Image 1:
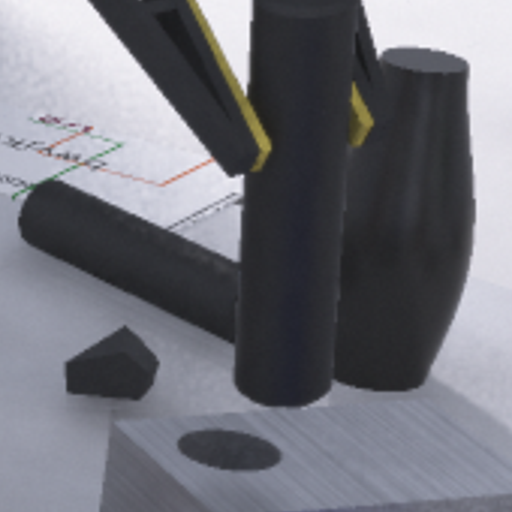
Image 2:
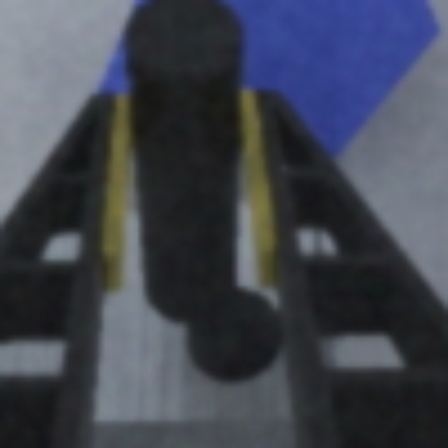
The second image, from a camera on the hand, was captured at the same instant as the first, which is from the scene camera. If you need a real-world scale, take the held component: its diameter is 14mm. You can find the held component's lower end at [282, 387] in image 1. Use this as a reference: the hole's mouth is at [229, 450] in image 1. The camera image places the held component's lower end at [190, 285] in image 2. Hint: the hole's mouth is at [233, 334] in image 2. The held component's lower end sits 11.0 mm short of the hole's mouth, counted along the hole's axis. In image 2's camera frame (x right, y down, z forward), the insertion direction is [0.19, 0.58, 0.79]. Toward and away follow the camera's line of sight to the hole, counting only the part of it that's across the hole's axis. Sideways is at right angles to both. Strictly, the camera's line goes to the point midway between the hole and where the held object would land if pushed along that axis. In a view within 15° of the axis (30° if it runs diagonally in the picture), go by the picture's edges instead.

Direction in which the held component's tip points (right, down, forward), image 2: [0.03, 0.66, 0.75]
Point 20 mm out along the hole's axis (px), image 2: [213, 283]
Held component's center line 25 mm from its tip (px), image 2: [187, 197]

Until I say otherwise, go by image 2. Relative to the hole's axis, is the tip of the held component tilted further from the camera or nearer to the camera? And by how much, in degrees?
1 degree nearer

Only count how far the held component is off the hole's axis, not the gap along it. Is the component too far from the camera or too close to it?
Too far from the camera, by 5.3 mm.

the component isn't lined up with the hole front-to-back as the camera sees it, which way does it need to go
forward, toward the camera
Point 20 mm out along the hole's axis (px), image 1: [248, 321]
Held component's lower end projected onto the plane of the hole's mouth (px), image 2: [202, 312]
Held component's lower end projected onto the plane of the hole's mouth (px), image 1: [271, 457]
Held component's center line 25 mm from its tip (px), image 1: [291, 232]

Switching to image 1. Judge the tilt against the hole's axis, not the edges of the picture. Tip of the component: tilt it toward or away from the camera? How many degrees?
Toward, 9°
